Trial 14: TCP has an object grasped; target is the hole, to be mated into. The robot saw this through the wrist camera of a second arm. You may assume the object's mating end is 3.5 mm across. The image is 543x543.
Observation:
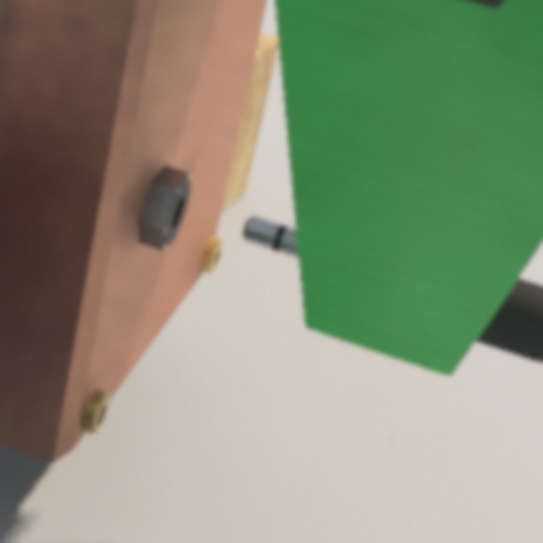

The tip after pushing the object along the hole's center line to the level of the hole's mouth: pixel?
(190,208)
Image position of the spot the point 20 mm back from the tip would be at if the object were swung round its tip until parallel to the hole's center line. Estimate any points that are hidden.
(396,276)
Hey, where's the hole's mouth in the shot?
(177,212)
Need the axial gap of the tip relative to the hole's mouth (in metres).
0.007 m
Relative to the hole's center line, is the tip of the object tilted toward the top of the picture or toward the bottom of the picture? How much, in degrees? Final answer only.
0 deg
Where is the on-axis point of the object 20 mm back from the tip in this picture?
(396,276)
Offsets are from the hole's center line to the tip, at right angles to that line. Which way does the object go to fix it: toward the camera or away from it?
Toward the camera, 7 mm.
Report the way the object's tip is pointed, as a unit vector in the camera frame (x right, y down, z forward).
[-0.93, -0.30, 0.20]
